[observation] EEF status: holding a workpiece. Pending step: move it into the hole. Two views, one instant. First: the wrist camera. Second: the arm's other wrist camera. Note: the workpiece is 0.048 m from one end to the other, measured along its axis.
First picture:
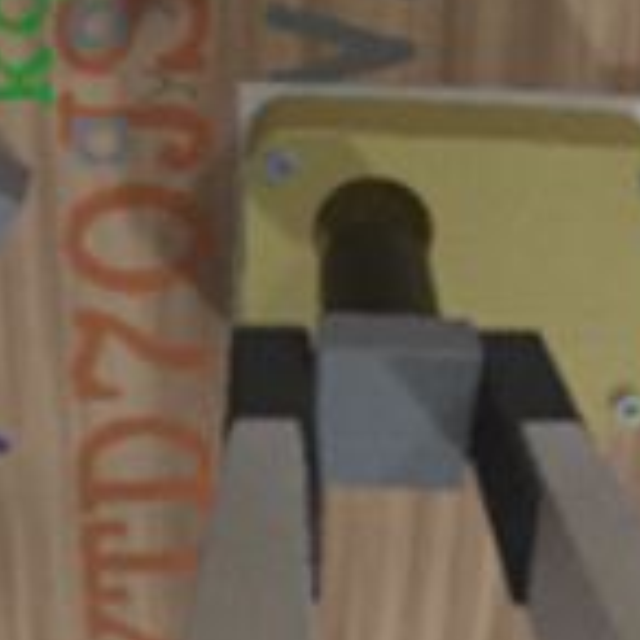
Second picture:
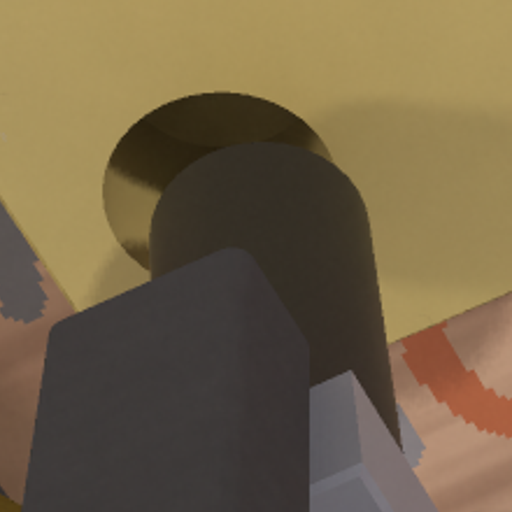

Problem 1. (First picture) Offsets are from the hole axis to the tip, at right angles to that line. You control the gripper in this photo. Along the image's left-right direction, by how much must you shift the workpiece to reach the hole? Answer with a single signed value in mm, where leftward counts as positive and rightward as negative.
-0.8 mm
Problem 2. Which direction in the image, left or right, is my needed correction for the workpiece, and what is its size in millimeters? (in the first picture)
Right, 0.8 mm
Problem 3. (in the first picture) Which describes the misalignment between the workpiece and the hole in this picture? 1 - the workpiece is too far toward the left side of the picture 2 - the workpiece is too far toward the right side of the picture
1
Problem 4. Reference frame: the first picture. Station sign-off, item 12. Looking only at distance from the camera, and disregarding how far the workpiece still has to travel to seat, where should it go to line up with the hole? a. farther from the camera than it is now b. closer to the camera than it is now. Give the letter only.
b
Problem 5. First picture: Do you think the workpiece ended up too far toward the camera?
No
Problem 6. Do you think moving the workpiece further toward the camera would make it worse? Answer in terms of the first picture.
No
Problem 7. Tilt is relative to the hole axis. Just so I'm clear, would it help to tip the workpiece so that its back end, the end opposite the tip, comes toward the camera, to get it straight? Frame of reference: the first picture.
Yes
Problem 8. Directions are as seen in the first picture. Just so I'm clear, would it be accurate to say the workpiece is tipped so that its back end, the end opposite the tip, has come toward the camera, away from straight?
No
